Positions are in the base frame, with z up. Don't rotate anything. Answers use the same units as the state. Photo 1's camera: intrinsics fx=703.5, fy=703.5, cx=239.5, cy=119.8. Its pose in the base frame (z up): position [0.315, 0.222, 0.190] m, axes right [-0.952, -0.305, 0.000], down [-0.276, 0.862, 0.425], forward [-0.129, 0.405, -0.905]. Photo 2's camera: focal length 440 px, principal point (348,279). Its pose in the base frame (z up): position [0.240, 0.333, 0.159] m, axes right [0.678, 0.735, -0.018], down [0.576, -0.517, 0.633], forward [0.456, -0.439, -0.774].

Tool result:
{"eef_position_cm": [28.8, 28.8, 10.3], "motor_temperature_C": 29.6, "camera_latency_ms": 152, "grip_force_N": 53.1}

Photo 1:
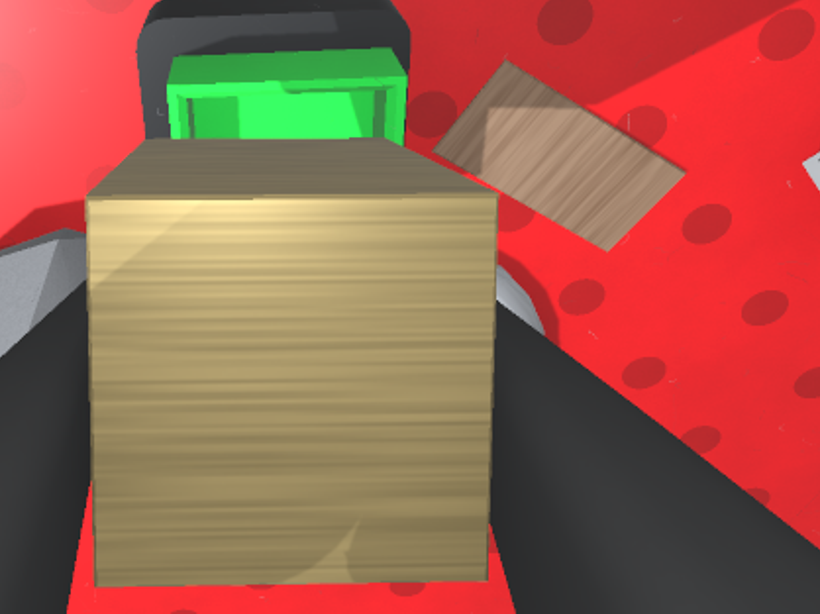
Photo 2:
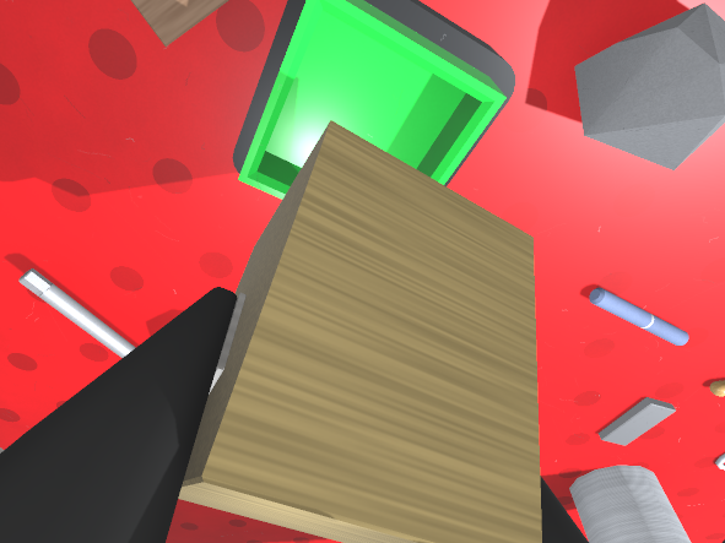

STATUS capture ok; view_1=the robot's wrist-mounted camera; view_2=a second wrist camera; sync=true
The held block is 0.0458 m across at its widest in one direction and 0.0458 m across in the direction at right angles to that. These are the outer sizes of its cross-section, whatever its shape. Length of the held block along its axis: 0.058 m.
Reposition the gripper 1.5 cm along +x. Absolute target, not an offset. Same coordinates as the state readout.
[30.3, 28.8, 10.3]
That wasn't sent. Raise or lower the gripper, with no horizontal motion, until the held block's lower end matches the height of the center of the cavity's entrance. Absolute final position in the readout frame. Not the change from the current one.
[28.8, 28.8, 6.6]
